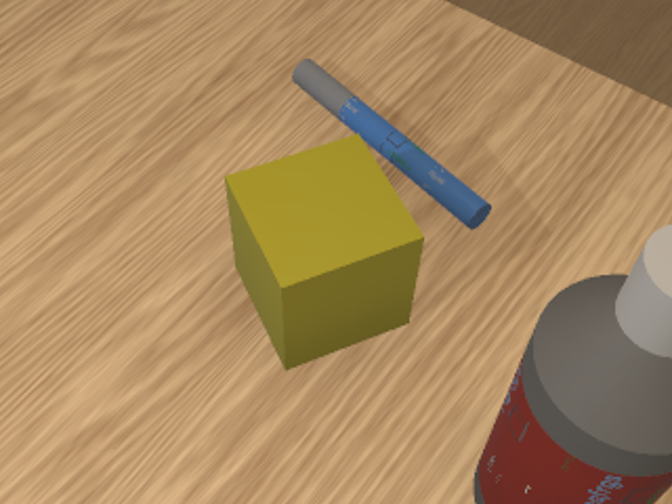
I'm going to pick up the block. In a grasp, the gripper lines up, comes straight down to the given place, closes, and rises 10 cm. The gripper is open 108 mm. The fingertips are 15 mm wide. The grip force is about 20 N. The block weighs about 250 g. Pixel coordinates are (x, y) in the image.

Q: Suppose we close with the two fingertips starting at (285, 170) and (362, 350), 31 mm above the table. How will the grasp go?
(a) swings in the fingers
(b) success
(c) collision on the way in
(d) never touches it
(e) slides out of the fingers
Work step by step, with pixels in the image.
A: Way in: clear.
The fingers overlap it by 37 mm from their tips.
Width at the pads: 64 mm
Once gripped, the pads press on it about 5° from head-on.
Weight: about 250 g
Center of mass: (321, 253), 1 mm horizontally from the middle of where it's gripped
The pads can hold that.
Answer: b
